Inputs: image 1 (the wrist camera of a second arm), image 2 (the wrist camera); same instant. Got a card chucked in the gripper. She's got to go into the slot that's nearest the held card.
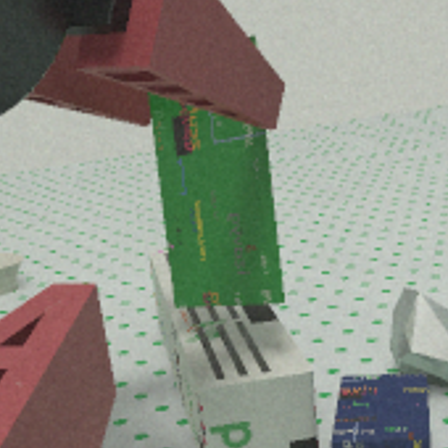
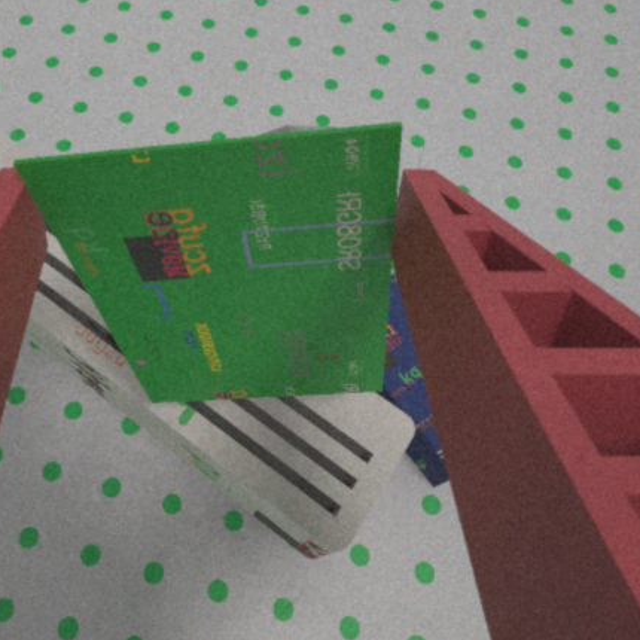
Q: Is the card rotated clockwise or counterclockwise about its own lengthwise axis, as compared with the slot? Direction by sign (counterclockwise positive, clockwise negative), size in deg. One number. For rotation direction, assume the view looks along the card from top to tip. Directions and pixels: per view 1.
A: 36.4
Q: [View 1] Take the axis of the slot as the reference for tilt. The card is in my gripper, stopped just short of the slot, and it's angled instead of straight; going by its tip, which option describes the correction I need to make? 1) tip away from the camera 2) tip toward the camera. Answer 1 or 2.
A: 1
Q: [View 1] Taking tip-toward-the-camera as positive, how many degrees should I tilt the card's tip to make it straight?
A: -13.5 degrees
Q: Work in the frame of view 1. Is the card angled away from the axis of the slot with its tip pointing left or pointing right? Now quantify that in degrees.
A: 0.5 deg right
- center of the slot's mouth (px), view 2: (260, 415)
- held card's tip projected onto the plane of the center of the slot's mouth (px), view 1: (231, 347)
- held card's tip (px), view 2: (264, 396)
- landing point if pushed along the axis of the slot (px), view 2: (259, 411)
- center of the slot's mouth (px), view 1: (230, 348)
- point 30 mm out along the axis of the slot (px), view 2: (271, 383)
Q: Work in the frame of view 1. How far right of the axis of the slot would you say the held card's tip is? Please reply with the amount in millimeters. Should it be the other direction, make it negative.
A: 0.5
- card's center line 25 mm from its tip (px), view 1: (218, 233)
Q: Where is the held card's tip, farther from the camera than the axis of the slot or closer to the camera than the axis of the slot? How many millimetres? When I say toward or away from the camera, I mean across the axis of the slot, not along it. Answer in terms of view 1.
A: 0.7 mm farther
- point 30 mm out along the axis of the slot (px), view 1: (221, 266)
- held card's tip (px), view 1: (227, 305)
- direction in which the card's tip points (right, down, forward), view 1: [0.10, 0.99, 0.14]
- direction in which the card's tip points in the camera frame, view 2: [0.15, 0.60, 0.79]
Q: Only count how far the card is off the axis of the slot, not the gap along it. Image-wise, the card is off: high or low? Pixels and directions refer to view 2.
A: High
